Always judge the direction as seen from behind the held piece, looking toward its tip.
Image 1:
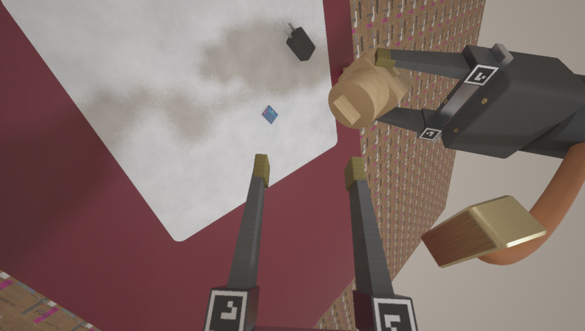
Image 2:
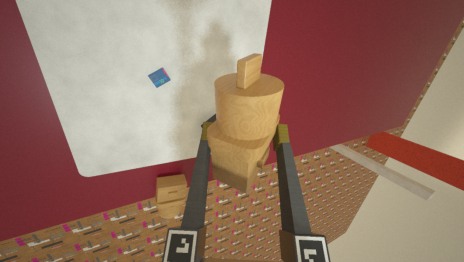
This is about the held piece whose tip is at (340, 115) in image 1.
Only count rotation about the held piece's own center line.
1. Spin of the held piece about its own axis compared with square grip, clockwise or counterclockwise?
Counterclockwise
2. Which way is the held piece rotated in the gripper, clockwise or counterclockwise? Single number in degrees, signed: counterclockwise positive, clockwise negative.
26
